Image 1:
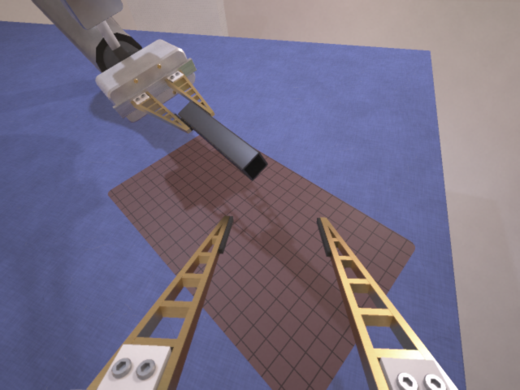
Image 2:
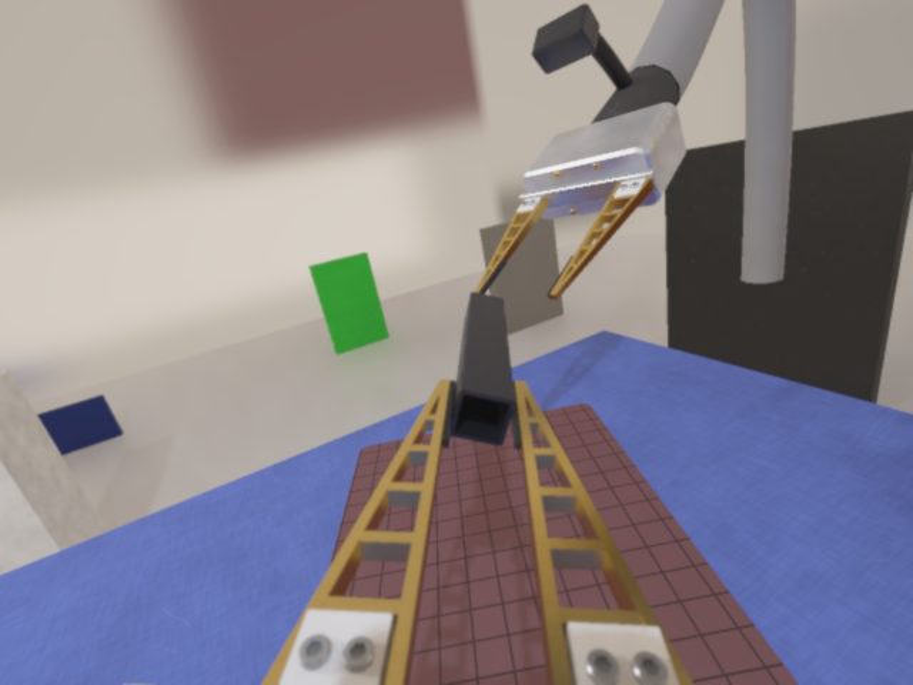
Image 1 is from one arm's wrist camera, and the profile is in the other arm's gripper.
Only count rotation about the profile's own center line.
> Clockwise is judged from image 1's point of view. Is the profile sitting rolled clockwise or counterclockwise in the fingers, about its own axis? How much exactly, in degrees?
counterclockwise, 12°
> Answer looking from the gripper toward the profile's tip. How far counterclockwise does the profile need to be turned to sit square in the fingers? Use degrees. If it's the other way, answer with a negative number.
+12
